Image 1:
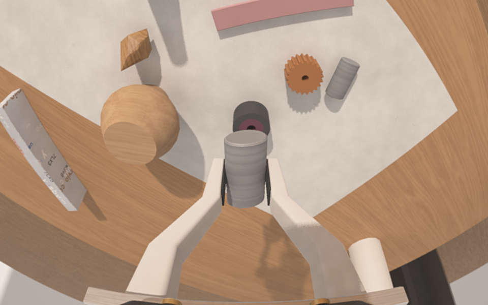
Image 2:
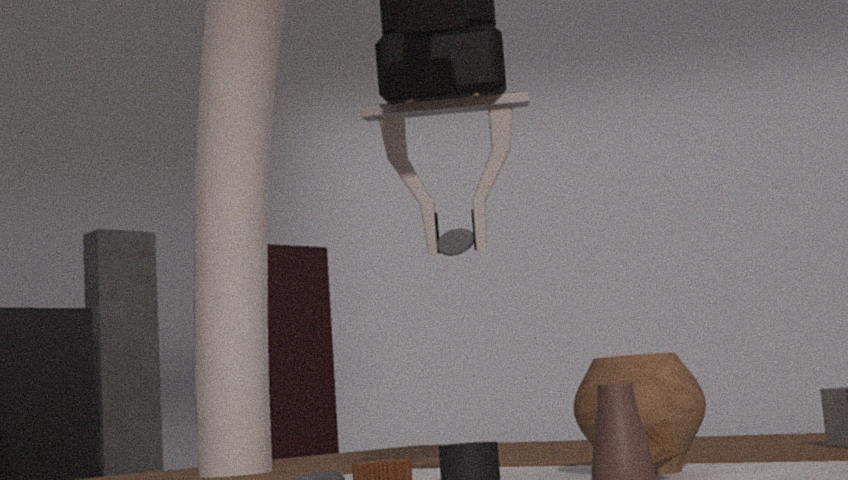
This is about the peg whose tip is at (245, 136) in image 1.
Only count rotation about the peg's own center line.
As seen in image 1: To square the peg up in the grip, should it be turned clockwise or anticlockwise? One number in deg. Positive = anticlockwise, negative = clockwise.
-14
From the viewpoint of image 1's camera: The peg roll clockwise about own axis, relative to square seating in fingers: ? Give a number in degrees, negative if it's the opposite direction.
-14
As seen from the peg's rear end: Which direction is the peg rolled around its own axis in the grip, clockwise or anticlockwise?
Clockwise
